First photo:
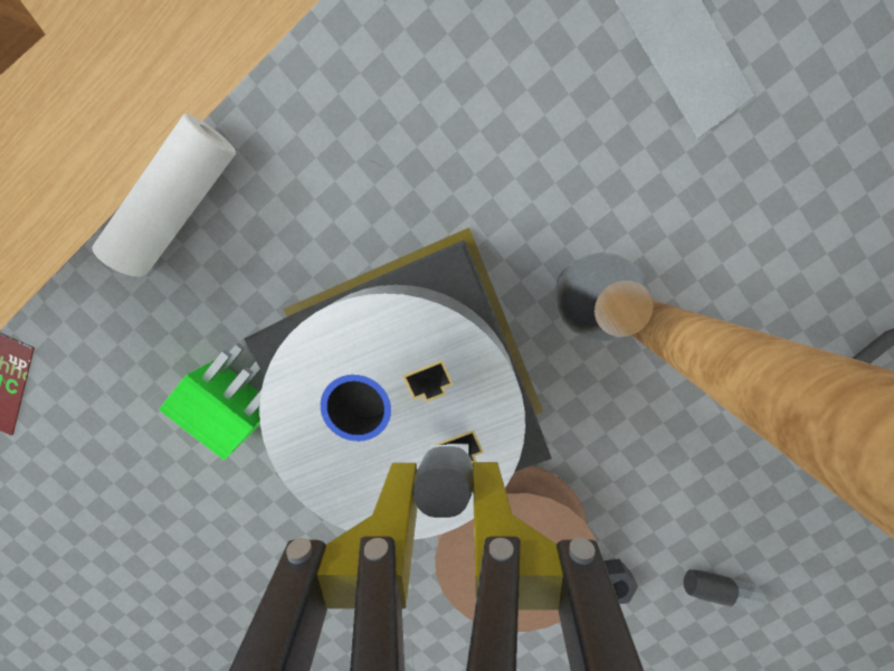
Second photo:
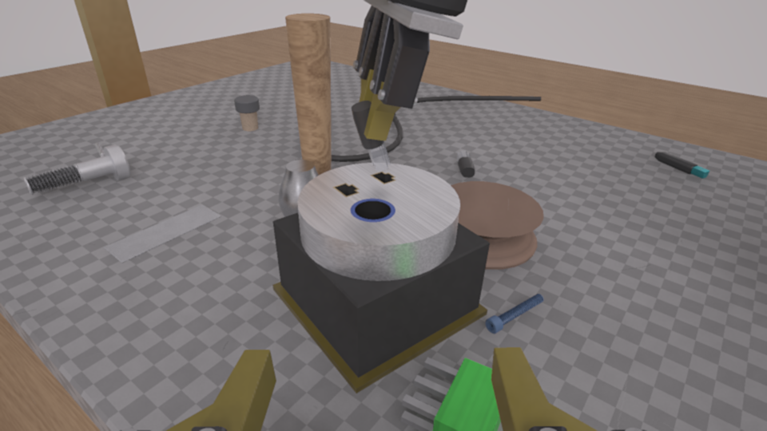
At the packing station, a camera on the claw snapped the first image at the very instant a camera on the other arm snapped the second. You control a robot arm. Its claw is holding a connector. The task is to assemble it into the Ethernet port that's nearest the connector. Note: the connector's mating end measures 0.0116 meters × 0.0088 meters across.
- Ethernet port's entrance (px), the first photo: (459, 448)
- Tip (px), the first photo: (449, 455)
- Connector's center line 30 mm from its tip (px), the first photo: (443, 483)
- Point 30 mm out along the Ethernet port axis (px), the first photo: (457, 505)
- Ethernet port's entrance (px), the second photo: (383, 177)
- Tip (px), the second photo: (380, 166)
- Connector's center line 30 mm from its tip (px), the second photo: (365, 118)
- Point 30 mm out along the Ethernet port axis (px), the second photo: (384, 128)
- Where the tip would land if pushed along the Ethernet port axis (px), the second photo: (380, 180)
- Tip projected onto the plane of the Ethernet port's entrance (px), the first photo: (450, 441)
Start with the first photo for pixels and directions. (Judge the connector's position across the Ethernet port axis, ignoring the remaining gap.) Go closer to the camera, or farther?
Farther.
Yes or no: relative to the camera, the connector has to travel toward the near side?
No
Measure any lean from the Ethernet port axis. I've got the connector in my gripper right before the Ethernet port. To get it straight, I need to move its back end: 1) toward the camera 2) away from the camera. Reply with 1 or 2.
2
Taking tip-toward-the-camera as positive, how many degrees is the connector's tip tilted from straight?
-16.8 degrees
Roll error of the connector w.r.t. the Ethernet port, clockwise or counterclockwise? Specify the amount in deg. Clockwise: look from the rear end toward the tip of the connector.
Clockwise, 21.2°
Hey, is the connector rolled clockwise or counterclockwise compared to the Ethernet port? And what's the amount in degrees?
Clockwise, 21.2°
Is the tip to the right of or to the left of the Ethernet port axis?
Left
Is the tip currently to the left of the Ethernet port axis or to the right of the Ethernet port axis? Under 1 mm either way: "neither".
Left
